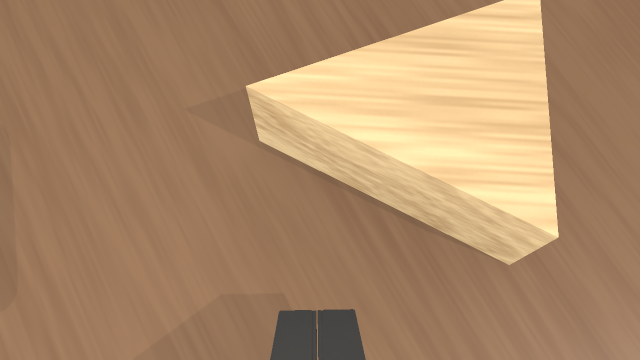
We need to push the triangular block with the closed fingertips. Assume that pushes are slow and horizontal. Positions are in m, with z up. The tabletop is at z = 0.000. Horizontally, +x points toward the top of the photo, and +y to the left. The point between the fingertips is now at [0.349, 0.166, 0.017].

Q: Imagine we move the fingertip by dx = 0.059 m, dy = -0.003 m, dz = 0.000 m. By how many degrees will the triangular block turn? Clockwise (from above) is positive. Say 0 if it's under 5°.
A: 41

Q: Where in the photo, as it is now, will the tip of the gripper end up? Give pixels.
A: [333, 68]

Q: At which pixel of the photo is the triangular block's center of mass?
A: [433, 126]

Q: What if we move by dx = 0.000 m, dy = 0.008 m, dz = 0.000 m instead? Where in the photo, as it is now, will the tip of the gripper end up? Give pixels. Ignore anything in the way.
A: [276, 343]

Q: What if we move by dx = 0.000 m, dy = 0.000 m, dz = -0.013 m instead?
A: [317, 346]
